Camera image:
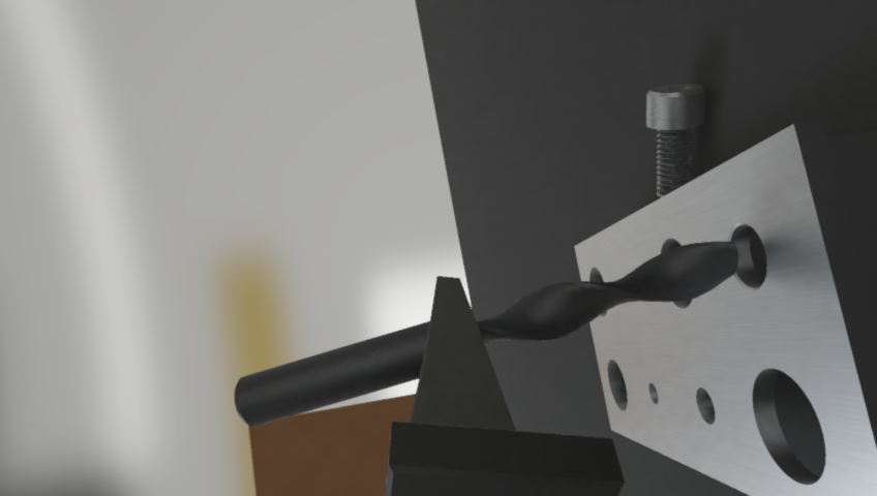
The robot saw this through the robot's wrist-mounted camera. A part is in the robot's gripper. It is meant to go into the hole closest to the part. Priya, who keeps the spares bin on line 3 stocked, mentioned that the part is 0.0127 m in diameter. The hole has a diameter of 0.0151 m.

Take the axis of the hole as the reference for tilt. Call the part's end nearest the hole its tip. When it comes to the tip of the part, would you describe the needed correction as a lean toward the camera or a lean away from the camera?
Away
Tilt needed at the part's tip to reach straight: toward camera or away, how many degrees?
Away, 9°
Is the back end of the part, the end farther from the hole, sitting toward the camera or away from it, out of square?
Away from it
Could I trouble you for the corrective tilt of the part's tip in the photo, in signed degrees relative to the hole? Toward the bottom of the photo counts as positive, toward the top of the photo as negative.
+7°
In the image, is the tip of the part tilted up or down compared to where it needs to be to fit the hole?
up
